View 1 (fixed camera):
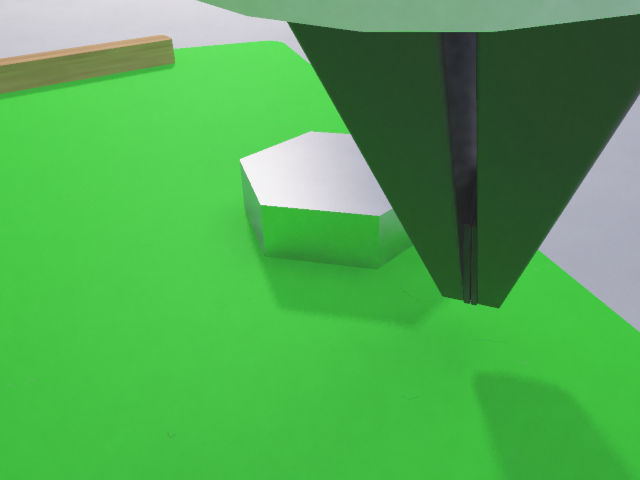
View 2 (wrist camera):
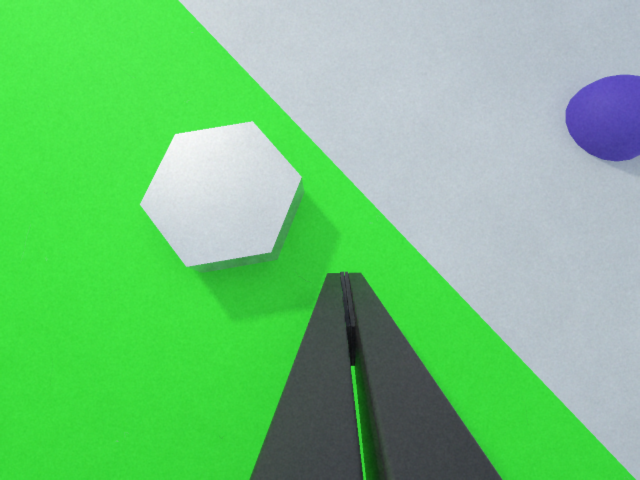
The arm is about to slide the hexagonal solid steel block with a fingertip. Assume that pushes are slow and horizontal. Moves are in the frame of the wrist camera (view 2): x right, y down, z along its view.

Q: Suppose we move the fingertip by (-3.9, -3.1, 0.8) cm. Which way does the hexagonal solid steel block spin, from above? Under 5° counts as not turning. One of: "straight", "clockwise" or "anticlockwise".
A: straight
